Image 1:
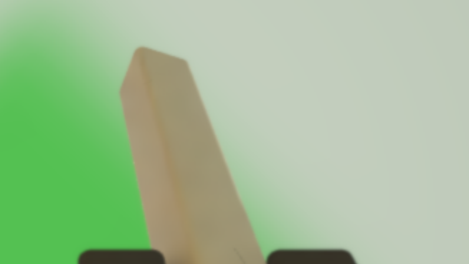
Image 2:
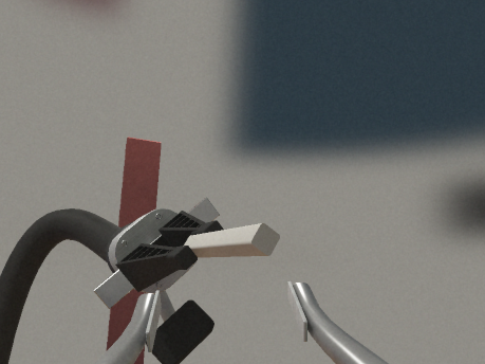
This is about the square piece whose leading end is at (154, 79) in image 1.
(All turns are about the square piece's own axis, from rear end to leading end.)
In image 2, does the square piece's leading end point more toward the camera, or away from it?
toward
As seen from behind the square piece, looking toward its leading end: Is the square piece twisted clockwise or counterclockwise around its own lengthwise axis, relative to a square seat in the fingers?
clockwise
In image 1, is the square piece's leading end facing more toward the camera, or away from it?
away
